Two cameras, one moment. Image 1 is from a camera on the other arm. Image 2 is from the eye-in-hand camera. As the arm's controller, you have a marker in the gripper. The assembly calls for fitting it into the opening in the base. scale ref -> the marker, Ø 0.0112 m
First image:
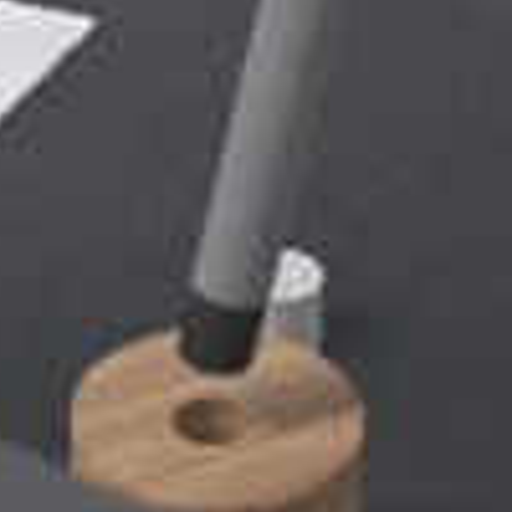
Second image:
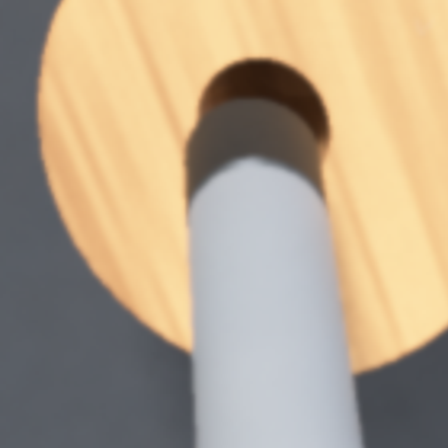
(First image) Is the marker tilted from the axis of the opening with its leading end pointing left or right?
Left

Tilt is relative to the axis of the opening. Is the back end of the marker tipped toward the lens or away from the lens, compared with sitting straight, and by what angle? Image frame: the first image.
Away from the lens, 11°

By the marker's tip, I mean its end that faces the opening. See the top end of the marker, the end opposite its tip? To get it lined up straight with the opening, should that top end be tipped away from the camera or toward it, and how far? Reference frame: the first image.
Toward the camera, 11 degrees.
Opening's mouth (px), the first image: (211, 420)
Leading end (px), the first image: (212, 361)
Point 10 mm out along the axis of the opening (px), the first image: (212, 364)
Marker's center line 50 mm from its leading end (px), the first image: (297, 30)
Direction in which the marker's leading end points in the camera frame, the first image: [-0.19, 0.88, 0.44]
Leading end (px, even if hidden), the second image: (252, 158)
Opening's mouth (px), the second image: (263, 128)
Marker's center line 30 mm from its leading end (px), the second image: (272, 366)
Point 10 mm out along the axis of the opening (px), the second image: (252, 156)
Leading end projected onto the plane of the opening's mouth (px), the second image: (263, 128)
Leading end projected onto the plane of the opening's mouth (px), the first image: (211, 420)
